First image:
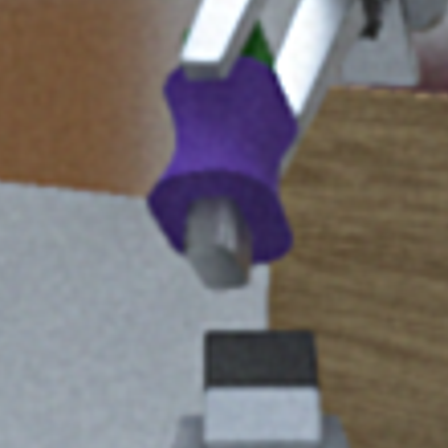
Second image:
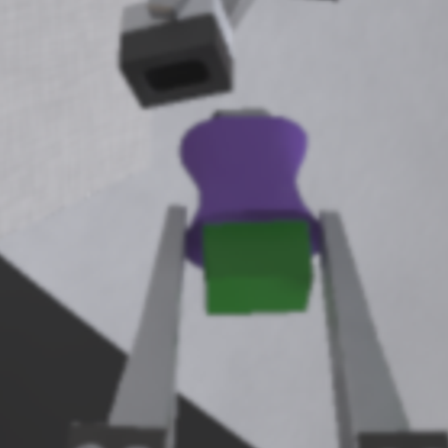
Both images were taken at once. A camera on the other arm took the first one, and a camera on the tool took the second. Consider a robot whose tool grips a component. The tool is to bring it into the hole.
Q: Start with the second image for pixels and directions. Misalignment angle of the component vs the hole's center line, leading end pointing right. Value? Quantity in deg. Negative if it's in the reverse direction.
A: -3
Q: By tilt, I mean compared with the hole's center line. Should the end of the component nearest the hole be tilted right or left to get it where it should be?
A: right
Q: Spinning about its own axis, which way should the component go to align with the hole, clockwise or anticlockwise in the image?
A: It should go anticlockwise.
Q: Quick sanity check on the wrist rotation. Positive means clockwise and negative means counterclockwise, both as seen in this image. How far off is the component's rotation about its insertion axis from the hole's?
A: 18°
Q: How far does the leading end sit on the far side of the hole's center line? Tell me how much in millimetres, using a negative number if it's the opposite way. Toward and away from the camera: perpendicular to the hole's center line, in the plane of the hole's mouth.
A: 3.3
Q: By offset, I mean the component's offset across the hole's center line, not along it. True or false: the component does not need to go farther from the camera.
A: True
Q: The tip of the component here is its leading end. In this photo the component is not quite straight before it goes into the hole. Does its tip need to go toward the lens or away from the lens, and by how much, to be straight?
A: Toward the lens, 6°
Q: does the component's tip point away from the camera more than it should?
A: yes
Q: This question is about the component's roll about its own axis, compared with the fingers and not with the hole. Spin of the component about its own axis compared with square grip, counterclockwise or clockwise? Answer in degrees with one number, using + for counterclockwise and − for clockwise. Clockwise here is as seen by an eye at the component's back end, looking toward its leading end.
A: 0
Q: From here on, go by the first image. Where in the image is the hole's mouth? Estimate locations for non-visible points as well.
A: (256, 368)
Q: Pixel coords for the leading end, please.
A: (217, 268)
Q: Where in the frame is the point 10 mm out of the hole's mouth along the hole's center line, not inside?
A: (255, 326)
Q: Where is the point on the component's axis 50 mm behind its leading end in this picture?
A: (234, 81)
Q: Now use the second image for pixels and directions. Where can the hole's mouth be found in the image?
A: (176, 78)
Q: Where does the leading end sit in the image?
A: (240, 120)
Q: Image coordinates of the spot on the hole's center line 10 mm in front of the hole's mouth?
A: (175, 105)
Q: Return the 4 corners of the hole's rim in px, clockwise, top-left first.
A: (139, 72), (201, 59), (212, 83), (152, 95)
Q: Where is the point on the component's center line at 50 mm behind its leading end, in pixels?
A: (256, 273)
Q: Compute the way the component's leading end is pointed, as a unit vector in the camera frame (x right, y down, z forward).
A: [-0.06, -0.80, 0.60]
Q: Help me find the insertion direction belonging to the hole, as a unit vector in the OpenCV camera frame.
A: [-0.01, -0.86, 0.51]
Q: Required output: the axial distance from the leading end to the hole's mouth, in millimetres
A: 13.1 mm
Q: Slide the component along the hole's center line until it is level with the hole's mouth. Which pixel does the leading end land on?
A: (239, 85)
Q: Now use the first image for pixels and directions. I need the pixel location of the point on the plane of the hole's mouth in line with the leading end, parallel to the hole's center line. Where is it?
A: (217, 325)
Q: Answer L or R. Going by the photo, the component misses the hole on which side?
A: L
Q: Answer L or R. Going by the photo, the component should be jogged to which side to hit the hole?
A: R
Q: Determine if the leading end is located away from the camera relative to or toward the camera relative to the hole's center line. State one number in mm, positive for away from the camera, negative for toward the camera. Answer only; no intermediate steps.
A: -16.4
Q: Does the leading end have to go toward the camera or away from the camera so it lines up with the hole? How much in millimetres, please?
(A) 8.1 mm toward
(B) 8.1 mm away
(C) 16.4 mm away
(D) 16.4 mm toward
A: C
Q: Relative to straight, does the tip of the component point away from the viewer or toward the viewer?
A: away
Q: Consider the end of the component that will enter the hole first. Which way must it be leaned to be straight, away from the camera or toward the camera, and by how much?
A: Toward the camera, 4°
